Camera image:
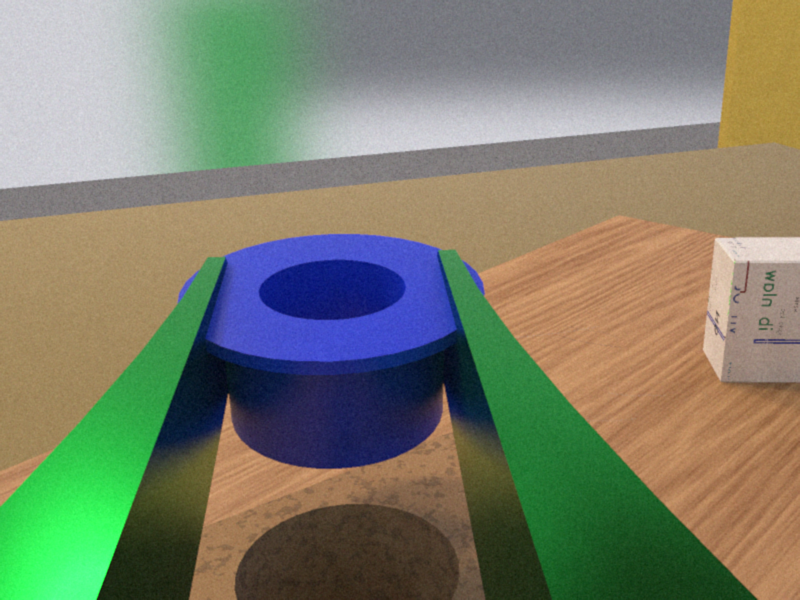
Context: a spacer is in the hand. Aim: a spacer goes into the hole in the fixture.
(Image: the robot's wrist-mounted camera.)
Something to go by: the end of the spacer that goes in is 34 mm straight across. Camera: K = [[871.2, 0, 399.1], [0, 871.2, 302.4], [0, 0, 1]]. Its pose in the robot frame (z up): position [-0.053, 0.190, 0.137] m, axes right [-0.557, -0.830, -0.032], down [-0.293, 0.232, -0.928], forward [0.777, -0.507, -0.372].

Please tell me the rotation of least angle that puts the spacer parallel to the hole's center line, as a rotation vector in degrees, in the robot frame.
[1, 4, 0]
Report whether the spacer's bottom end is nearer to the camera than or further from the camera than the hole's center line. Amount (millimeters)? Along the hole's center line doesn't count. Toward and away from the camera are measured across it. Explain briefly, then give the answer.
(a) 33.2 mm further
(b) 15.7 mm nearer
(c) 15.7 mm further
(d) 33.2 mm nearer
Leading end at (337, 406), hole at (347, 569)
Gap along the axis ≈ 19.8 mm
Pushed straight in, it lands at (344, 509)
Its miss has a component of 60.0 px further from the camera
Scale that way ≈ 3.82 px/mm
Offset = 60.0 / 3.82 = 15.7 mm
Answer: c
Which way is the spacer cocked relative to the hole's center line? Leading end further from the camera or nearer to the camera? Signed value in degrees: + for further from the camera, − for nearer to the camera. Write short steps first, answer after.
Leading end at (337, 406)
20 mm back along its center line: (332, 293)
If it were straight, that would be at (330, 290)
The difference has a component of 2.9 px nearer to the camera
At about 2.35 px/mm, that's 2.9 / 2.35 = 1.2 mm
Its top leans asin(1.2 / 20) = 3° that way, so its leading end points further from the camera
Answer: 3
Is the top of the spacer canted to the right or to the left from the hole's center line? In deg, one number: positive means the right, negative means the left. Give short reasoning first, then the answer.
Leading end at (337, 406)
20 mm back along its center line: (332, 293)
If it were straight, that would be at (330, 290)
The difference has a component of 2.4 px to the right
At about 6.58 px/mm, that's 2.4 / 6.58 = 0.4 mm
Its top leans asin(0.4 / 20) = 1° that way, so its leading end points to the left
Answer: 1
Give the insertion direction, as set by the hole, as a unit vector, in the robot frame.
[0.00, 0.00, -1.00]
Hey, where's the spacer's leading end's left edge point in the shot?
(231, 412)
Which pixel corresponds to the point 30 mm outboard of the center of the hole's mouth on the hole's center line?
(336, 395)
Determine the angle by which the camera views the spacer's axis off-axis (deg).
58
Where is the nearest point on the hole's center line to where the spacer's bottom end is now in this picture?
(340, 458)
